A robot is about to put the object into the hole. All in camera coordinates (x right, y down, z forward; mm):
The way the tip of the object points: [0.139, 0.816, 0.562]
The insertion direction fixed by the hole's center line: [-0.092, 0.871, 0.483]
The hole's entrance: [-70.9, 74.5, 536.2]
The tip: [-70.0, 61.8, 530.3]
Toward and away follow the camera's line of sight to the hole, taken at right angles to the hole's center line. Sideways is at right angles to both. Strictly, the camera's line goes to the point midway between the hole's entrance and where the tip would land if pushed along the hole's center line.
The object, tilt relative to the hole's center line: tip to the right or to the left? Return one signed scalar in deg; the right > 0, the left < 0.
+13.7

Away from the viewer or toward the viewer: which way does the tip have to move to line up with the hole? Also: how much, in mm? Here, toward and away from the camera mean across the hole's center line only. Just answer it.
Toward, 1.0 mm

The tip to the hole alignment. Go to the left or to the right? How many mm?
Right, 0.3 mm

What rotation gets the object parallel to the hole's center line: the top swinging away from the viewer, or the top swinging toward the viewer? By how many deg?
Away, 4.3°
